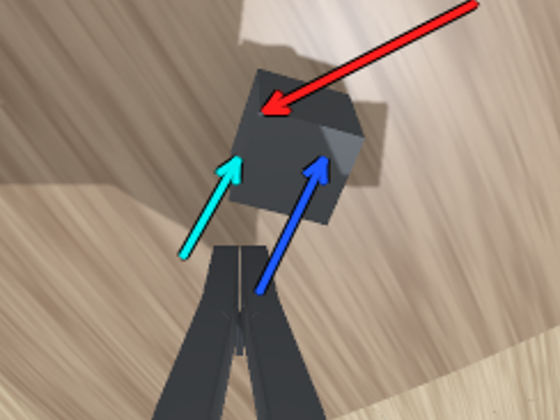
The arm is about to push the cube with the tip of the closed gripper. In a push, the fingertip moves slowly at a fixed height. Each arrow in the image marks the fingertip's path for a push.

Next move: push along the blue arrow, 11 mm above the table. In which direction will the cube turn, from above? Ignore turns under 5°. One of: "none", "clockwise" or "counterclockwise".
counterclockwise
